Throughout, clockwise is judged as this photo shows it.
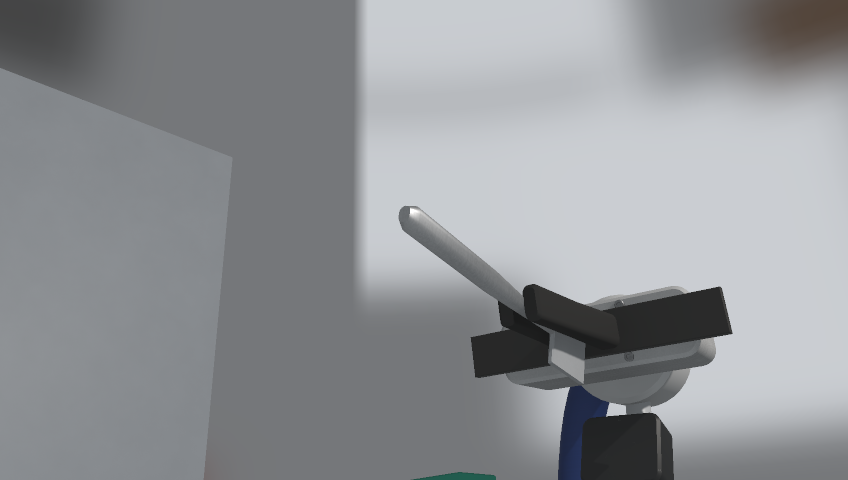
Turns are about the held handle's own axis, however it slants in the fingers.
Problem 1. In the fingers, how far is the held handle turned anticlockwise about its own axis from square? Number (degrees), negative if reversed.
-9
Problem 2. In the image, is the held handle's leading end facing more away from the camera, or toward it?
toward
